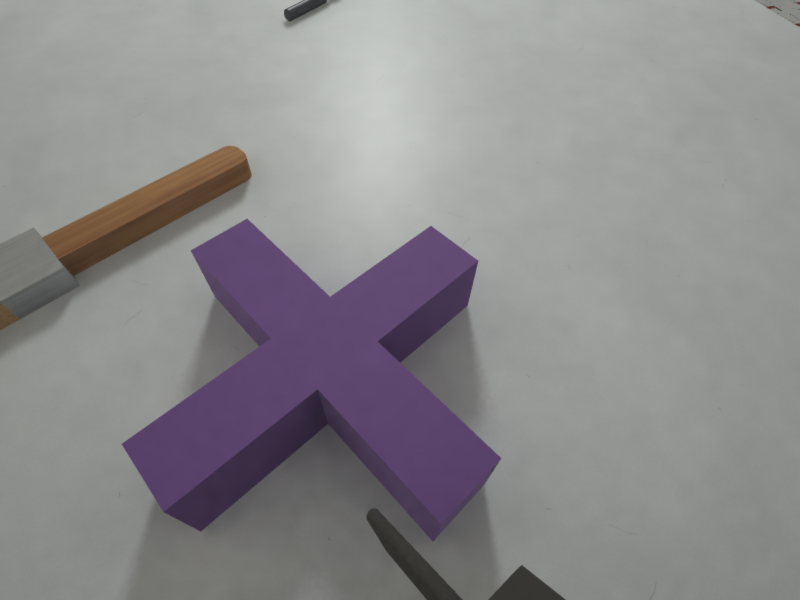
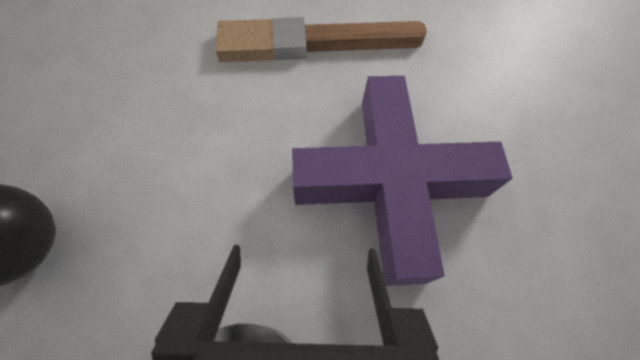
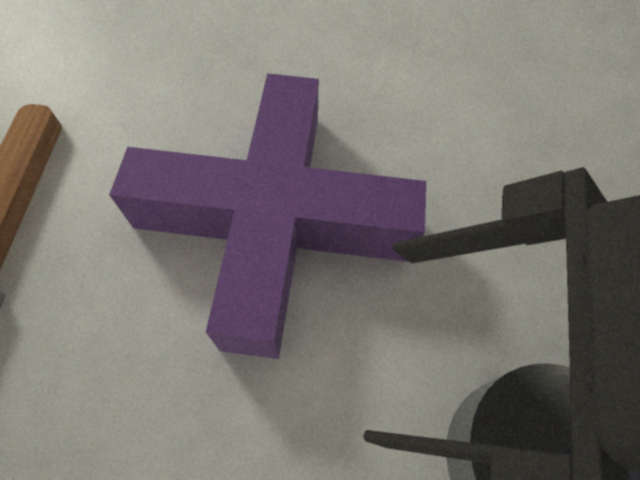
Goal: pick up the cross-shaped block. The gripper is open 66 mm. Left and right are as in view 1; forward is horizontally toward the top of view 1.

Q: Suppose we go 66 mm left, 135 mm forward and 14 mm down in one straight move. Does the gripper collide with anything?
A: Yes.
